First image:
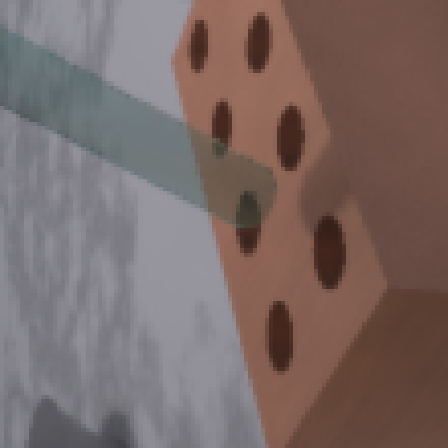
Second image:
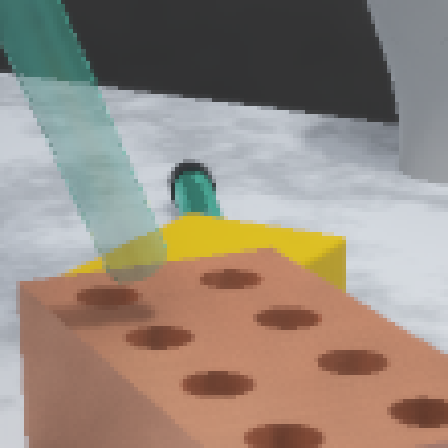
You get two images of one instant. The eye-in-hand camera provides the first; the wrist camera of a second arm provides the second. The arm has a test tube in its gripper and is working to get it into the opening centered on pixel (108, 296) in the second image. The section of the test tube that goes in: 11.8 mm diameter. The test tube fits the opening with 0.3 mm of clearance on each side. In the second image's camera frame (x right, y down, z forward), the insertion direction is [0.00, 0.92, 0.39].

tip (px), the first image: [255, 198]
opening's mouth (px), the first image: [328, 251]
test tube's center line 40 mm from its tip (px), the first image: [69, 101]
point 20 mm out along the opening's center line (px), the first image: [212, 240]
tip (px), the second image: [139, 265]
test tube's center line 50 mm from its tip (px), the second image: [31, 23]
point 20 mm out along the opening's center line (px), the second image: [105, 193]
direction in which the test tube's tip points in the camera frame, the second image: [0.33, 0.74, 0.58]
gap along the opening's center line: 9.2 mm
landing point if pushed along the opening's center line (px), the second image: [140, 313]
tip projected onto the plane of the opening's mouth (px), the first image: [306, 203]
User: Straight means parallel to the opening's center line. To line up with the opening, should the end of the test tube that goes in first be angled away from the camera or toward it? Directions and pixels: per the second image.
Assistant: toward
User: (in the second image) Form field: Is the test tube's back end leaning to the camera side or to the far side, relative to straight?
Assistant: The back end leans 14° to the camera side.
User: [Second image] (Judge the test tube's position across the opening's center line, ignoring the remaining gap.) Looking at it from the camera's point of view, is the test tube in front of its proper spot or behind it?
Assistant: front
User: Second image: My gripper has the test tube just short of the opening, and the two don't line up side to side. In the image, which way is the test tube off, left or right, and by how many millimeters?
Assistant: Right, 5.9 mm
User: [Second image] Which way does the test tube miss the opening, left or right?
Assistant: right
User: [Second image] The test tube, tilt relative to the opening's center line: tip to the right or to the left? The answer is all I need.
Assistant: right
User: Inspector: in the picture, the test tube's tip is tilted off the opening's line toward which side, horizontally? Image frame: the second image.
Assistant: Right
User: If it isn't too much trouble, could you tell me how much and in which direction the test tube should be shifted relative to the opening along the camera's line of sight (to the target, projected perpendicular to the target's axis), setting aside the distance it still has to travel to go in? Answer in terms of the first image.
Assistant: 8.8 mm toward the camera
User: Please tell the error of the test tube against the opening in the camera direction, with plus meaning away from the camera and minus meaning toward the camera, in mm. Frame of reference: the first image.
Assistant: +8.8 mm
